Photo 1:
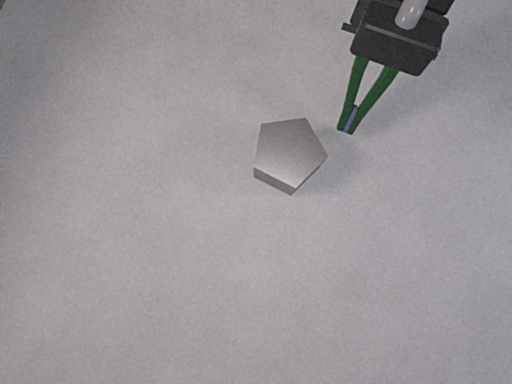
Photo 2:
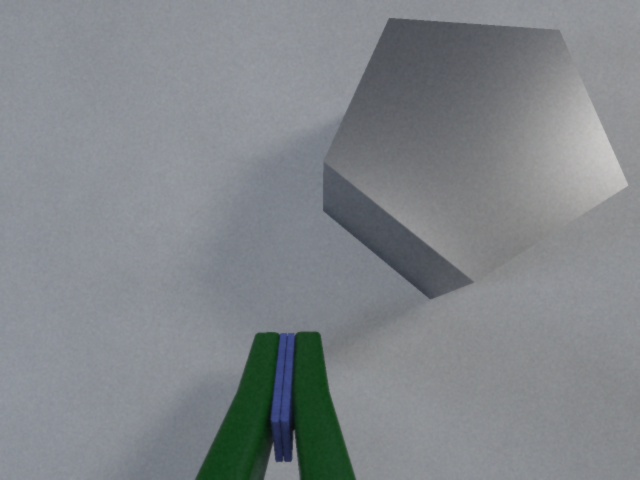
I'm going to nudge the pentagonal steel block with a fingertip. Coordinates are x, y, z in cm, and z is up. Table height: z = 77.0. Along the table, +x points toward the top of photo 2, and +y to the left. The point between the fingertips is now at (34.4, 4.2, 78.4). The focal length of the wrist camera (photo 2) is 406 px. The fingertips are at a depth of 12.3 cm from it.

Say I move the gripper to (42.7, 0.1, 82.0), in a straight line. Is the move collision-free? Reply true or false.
false

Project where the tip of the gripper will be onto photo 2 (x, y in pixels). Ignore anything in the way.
(437, 34)
